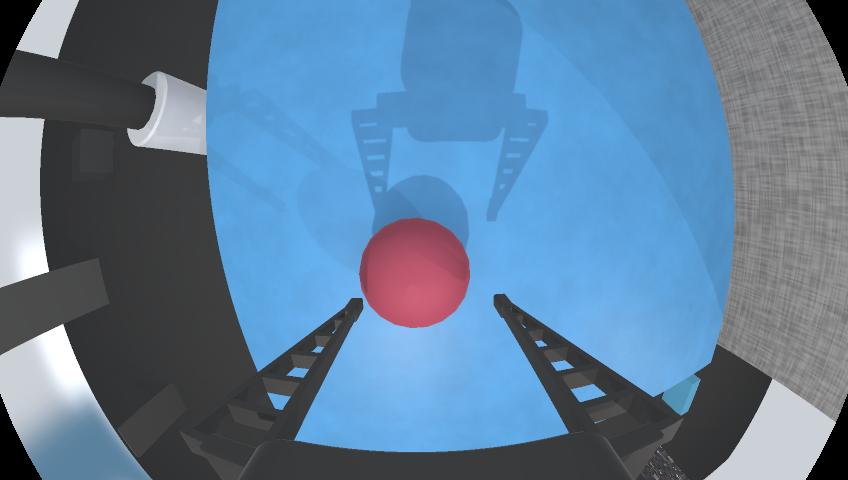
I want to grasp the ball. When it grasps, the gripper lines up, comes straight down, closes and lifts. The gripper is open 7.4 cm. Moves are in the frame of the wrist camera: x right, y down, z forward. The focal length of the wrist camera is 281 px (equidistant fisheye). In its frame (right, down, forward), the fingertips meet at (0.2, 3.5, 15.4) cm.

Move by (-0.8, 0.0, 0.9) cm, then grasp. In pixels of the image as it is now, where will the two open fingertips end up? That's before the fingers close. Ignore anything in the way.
(353, 299) and (477, 296)

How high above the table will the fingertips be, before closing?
6.0 cm

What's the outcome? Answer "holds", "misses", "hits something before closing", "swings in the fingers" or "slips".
slips

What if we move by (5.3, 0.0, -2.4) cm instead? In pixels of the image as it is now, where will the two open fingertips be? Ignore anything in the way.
(461, 315) and (593, 303)

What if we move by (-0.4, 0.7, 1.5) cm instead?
(362, 308) and (481, 305)

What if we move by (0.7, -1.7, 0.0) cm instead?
(375, 274) and (506, 270)

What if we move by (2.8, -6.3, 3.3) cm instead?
(414, 199) and (520, 198)

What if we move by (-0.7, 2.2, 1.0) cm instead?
(356, 333) and (476, 331)

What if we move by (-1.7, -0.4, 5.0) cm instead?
(355, 283) and (454, 281)

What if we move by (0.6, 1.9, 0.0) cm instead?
(374, 336) and (501, 331)

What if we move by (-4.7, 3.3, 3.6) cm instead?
(314, 333) and (413, 335)
